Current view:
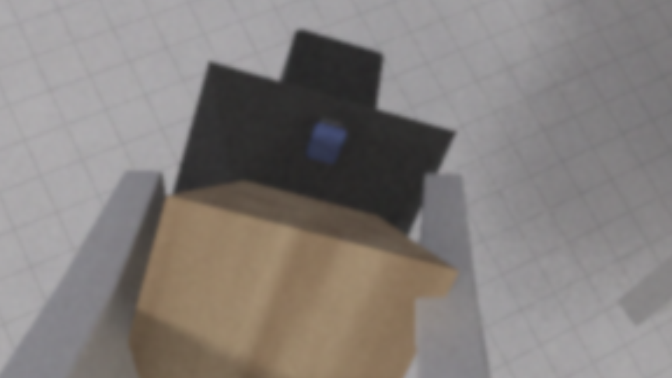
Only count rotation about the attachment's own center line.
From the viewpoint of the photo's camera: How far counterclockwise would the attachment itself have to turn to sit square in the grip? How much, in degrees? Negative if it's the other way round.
20
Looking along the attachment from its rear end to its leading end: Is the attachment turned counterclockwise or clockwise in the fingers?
clockwise
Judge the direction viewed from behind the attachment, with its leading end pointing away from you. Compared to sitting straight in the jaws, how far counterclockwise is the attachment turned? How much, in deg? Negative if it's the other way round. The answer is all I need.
-20
